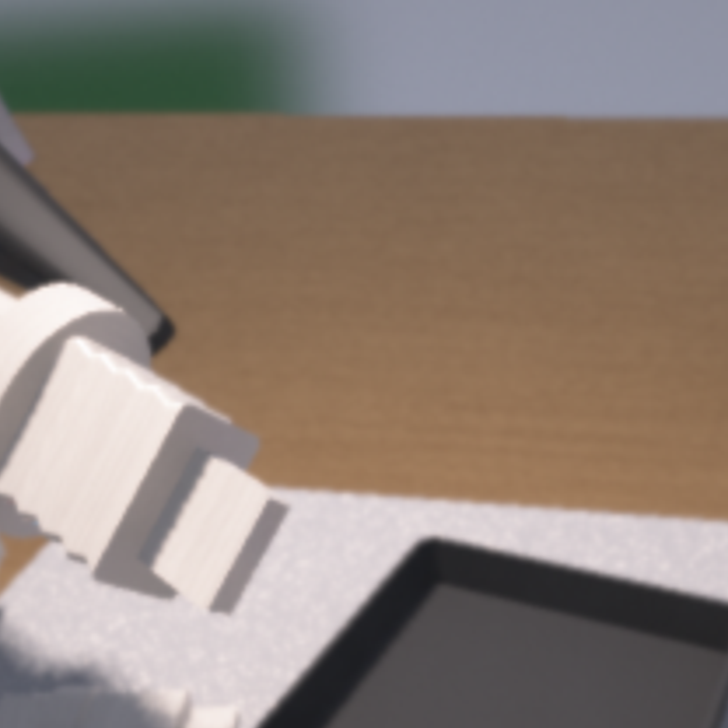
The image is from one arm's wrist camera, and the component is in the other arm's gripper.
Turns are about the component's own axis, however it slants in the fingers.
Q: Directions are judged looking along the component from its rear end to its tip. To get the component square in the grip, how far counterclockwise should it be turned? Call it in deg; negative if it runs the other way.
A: 27
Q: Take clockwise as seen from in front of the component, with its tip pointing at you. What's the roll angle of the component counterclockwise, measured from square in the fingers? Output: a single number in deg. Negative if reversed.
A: 27
